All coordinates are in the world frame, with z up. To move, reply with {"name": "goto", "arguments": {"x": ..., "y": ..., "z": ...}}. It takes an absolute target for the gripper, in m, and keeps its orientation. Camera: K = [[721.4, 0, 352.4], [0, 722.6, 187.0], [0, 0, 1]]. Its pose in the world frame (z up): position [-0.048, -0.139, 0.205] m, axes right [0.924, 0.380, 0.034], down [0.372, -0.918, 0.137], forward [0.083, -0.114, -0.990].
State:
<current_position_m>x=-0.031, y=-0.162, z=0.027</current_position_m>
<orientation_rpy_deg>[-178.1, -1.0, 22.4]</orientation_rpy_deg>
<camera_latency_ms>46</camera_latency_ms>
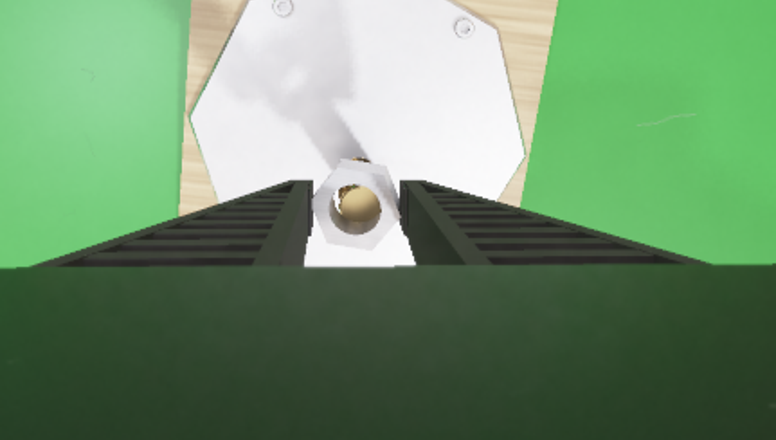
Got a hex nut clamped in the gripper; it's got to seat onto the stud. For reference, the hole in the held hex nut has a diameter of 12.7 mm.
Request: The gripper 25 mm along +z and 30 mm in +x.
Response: {"name": "goto", "arguments": {"x": -0.001, "y": -0.162, "z": 0.052}}
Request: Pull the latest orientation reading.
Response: [-178.1, -1.0, 22.4]
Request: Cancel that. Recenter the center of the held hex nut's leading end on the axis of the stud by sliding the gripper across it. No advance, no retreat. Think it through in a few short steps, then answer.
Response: Now at x=-0.031, y=-0.162, z=0.027
Move by x=0.002, y=-0.003, z=0.000
x: -0.031 + 0.002 = -0.029
y: -0.162 - 0.003 = -0.165
z: 0.027 + 0.000 = 0.027
Answer: {"name": "goto", "arguments": {"x": -0.029, "y": -0.165, "z": 0.027}}
